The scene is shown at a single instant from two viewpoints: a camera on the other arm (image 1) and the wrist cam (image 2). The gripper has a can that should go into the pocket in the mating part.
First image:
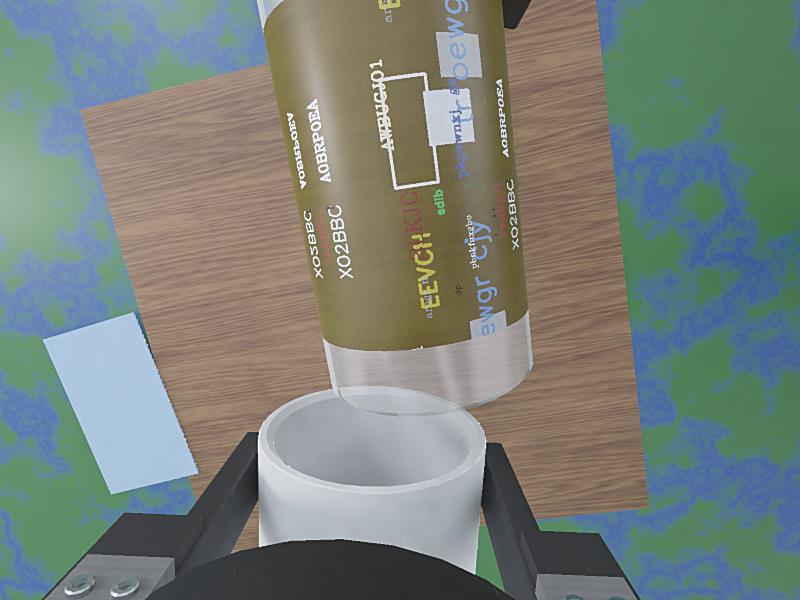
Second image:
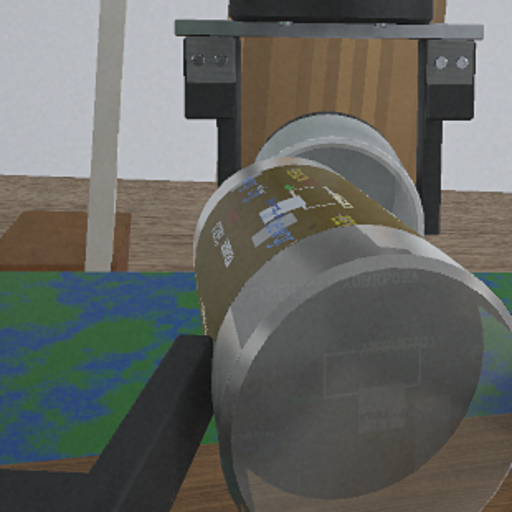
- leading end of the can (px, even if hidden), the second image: [283, 243]
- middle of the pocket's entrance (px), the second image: [331, 229]
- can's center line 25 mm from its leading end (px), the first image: [420, 292]
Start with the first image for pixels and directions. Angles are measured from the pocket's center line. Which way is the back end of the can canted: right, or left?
It's canted left.
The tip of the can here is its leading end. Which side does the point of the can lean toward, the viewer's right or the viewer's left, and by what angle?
The viewer's right, 11°
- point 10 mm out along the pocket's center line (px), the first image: [375, 396]
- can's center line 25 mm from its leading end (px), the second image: [296, 264]
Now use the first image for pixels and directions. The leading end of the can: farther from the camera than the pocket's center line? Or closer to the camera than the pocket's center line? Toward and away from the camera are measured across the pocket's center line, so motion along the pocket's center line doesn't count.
closer
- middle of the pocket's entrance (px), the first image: [374, 425]
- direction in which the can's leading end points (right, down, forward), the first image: [0.15, 0.97, 0.21]
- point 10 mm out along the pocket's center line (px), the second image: [332, 238]
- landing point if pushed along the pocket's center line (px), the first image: [427, 430]
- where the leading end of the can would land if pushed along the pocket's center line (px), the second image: [285, 226]
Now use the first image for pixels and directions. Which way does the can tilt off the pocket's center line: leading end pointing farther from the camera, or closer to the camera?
farther
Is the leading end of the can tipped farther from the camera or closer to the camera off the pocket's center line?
farther
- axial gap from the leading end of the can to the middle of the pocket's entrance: 20 mm
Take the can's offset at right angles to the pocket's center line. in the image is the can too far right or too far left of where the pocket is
too far right
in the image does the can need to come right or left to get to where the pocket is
left
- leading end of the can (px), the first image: [431, 371]
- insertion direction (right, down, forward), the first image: [-0.05, 0.98, 0.17]
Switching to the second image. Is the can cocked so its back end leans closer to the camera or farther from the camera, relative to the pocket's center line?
closer
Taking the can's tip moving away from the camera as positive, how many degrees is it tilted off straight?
3°
